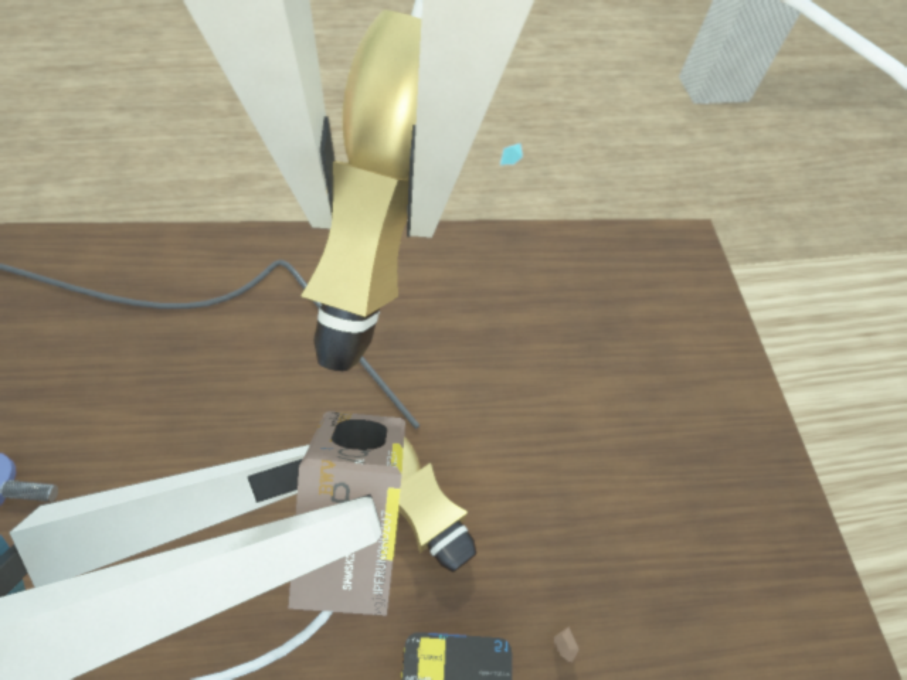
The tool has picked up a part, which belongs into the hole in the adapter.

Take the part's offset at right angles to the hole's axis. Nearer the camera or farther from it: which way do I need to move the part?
Nearer the camera.
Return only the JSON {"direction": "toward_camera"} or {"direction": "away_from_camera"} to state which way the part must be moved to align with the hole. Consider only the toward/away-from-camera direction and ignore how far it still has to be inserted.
{"direction": "toward_camera"}
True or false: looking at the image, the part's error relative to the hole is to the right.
False
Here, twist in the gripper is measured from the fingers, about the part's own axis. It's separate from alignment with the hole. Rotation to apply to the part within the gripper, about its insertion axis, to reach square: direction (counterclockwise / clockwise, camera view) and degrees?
counterclockwise, 14°
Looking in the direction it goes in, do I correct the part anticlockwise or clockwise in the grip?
anticlockwise
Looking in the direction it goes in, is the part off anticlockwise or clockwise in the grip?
clockwise
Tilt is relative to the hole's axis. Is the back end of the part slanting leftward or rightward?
It slants rightward.
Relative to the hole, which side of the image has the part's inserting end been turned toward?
Left
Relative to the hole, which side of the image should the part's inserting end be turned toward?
Right
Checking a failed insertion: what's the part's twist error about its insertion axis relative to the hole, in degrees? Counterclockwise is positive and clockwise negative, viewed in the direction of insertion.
-13°
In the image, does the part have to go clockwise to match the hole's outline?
No.
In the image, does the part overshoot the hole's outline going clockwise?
Yes.
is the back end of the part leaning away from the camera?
no
